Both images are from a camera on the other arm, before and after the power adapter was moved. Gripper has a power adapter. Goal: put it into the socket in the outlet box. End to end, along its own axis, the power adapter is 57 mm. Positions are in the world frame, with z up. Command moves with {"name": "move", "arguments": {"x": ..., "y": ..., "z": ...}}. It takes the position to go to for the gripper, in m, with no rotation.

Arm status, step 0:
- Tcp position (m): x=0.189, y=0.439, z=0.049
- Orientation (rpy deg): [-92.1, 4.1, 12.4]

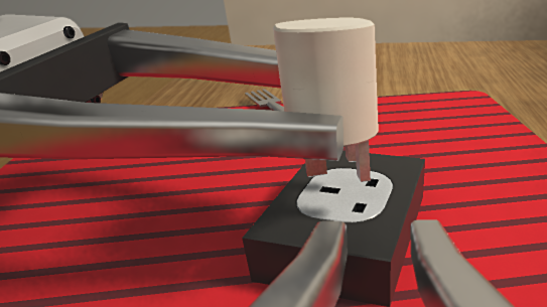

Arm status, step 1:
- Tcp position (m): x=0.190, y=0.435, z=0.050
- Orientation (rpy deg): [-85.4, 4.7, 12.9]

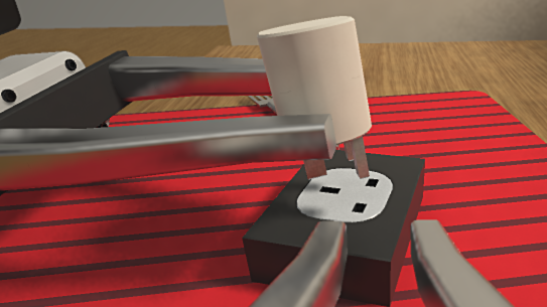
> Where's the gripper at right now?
x=0.190, y=0.435, z=0.050

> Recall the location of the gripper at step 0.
x=0.189, y=0.439, z=0.049

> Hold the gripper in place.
{"name": "move", "arguments": {"x": 0.190, "y": 0.435, "z": 0.050}}
